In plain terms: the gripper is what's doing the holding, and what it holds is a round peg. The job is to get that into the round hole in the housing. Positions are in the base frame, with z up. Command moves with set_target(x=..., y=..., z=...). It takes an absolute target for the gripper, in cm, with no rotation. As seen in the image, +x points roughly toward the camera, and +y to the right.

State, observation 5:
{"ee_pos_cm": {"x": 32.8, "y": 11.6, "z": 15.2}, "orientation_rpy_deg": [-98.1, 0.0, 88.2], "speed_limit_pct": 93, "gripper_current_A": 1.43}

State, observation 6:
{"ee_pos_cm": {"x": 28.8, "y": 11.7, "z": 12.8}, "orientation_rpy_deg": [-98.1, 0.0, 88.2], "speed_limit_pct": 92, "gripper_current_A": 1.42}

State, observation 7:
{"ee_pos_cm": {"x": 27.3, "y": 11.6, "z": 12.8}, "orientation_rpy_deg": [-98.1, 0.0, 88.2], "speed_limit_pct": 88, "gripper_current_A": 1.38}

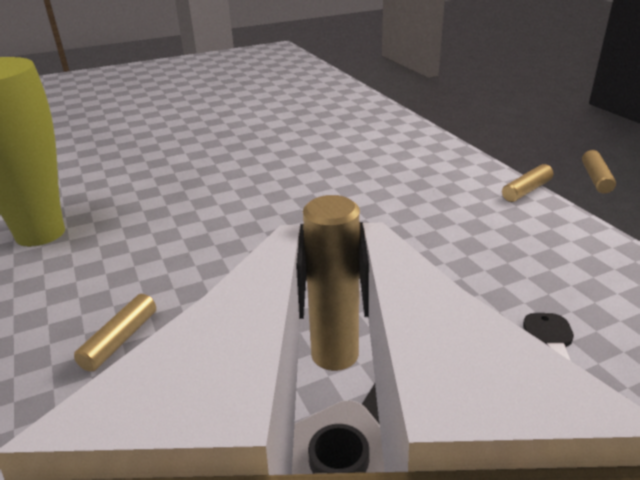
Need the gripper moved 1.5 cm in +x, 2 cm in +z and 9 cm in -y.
set_target(x=28.8, y=2.6, z=14.8)

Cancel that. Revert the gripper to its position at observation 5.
set_target(x=32.8, y=11.6, z=15.2)

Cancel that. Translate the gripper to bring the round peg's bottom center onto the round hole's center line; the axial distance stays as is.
set_target(x=28.1, y=11.6, z=12.8)
